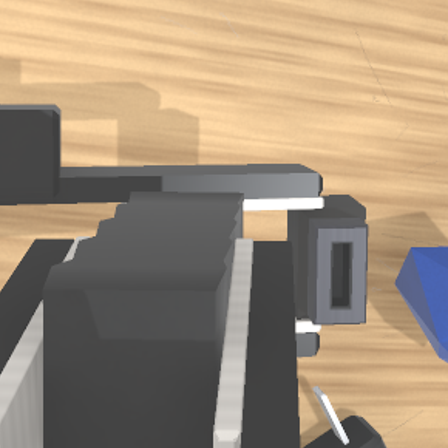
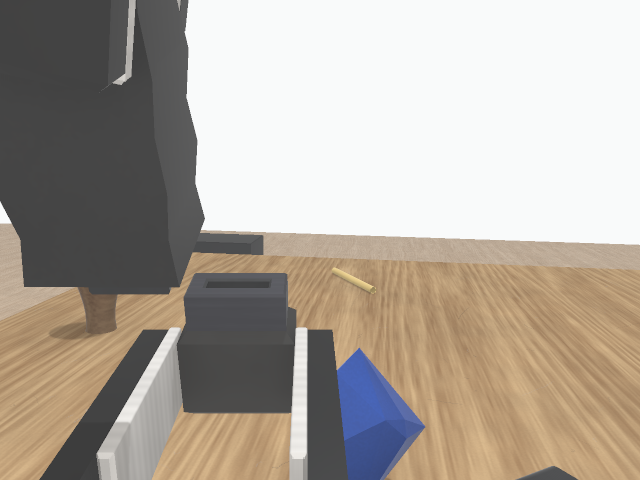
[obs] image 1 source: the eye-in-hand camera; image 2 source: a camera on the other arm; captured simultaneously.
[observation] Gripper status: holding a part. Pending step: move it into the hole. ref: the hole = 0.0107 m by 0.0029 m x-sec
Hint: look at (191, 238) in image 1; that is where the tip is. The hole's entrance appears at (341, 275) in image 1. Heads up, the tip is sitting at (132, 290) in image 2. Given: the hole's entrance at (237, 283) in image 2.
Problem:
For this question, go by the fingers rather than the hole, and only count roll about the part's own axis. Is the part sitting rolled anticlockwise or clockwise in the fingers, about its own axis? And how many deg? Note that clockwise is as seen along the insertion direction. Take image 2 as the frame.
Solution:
0.0°

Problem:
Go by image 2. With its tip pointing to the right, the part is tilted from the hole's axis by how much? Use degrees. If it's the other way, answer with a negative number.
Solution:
1.3

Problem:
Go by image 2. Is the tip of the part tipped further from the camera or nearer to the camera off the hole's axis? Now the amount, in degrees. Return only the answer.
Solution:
further, 7.1°

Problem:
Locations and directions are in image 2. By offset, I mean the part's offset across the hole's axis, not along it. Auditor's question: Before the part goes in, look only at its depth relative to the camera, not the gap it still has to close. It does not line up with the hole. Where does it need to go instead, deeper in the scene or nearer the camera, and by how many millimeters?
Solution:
Deeper in the scene, 22.4 mm
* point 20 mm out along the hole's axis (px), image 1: (370, 312)
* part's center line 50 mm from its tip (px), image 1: (133, 364)
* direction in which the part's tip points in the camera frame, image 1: [-0.02, -0.07, 1.00]
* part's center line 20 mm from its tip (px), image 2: (102, 127)
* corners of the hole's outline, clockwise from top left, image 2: (208, 279), (269, 279), (268, 286), (205, 286)
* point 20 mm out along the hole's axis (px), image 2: (231, 168)
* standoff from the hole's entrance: 11.3 mm
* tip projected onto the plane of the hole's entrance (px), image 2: (143, 369)
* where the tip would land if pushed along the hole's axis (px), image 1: (189, 223)

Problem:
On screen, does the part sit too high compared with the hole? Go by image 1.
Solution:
Yes

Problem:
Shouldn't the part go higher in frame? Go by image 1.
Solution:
No
